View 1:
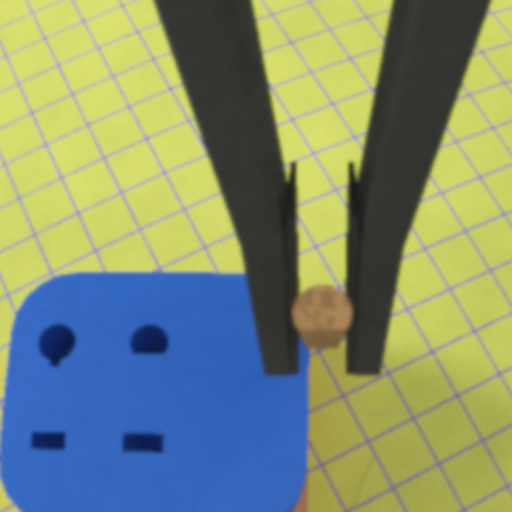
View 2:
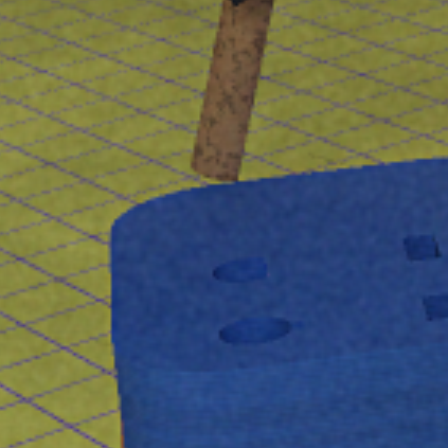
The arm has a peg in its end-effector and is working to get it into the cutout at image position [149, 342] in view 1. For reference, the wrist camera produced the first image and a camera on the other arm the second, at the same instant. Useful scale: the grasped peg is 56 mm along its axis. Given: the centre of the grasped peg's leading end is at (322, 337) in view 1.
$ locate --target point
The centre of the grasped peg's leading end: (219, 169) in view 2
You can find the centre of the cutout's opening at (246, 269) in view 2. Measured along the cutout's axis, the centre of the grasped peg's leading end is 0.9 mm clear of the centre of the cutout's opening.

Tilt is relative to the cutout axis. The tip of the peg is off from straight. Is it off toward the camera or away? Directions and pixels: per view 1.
away
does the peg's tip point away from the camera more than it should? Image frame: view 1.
yes
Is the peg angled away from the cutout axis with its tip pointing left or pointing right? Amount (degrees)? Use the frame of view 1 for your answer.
Right, 5.8 degrees
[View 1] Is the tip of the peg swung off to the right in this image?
Yes.
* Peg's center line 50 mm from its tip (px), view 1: (322, 317)
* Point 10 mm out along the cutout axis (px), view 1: (141, 324)
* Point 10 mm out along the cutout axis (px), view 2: (237, 184)
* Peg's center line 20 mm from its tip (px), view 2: (250, 15)
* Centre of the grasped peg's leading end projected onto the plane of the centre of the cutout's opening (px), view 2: (220, 177)
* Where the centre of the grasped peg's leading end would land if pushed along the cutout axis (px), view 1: (322, 339)
